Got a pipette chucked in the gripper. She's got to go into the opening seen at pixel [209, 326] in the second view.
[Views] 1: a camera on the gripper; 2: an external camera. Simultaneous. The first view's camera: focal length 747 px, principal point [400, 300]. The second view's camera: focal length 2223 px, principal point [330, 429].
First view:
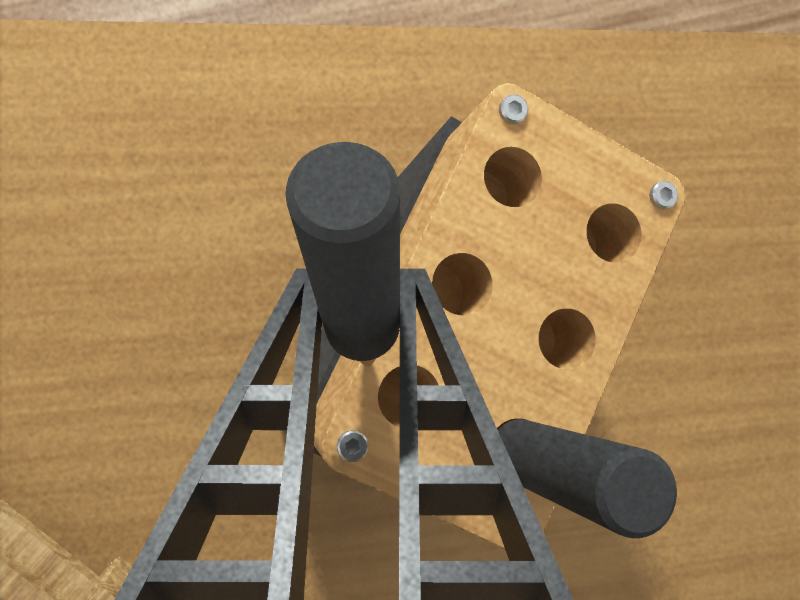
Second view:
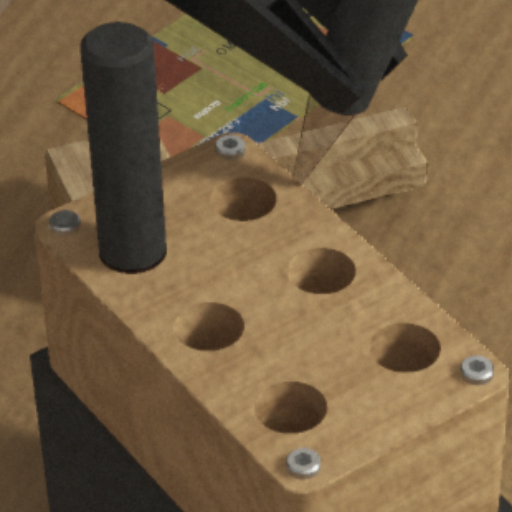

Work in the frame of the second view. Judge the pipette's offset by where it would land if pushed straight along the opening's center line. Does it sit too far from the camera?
Yes.
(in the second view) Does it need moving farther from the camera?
No.
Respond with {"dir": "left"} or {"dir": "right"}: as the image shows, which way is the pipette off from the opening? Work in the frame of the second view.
{"dir": "right"}
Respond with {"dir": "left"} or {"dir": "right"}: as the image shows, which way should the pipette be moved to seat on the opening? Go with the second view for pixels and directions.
{"dir": "left"}
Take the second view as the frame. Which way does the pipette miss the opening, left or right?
right
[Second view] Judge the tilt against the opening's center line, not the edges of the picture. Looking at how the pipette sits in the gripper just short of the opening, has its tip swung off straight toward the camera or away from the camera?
Its tip has swung 2° toward the camera.
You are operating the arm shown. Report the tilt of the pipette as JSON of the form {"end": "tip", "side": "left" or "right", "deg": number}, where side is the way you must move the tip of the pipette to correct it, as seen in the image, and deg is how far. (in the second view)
{"end": "tip", "side": "right", "deg": 20}
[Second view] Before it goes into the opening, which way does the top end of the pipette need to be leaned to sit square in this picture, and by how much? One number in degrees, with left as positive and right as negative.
20°
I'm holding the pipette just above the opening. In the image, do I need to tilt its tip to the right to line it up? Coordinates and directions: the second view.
Yes
